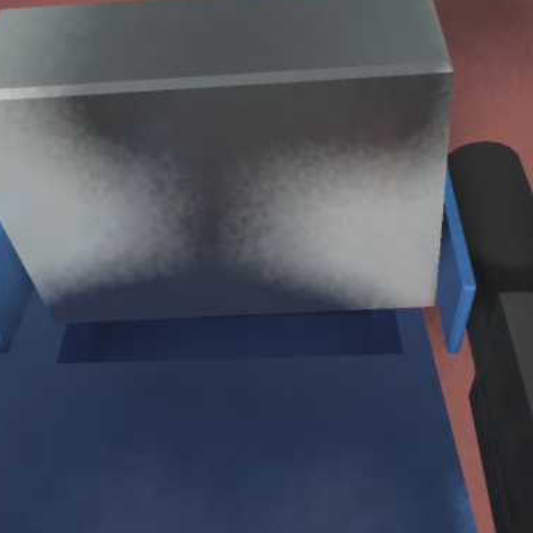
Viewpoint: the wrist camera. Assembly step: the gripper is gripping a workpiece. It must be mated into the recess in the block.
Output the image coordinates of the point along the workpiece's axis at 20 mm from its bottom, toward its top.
[227, 168]
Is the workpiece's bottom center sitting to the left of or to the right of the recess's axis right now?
Right
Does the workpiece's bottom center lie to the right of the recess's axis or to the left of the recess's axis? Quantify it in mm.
Right, 2 mm
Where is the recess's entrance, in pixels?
[234, 302]
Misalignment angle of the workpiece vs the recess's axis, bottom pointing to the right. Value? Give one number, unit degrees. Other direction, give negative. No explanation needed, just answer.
7
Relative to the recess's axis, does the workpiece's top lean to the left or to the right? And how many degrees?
Left, 7 deg
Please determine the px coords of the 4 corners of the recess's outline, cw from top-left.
[84, 255], [382, 251], [403, 353], [56, 363]
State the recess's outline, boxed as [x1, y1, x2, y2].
[56, 251, 403, 363]
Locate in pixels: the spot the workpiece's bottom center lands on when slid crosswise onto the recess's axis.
[232, 214]
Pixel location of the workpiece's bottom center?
[247, 265]
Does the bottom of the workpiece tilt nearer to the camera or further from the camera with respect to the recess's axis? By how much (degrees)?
Further, 2 deg
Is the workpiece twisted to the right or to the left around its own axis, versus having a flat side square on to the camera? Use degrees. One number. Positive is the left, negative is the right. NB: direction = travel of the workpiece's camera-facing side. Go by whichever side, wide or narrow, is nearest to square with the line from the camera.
13
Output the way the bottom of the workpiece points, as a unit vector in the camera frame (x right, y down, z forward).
[0.08, 0.76, 0.64]
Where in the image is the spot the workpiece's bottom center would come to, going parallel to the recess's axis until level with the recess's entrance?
[248, 352]
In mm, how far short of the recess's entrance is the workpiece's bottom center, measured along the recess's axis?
22 mm
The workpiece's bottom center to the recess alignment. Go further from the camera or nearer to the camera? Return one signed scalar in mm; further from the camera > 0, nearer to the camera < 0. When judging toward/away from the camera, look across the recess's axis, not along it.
11
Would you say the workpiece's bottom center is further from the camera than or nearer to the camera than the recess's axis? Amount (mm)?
Nearer, 11 mm
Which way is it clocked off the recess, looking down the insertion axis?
Clockwise
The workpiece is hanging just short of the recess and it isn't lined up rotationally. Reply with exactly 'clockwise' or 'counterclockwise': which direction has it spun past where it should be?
clockwise
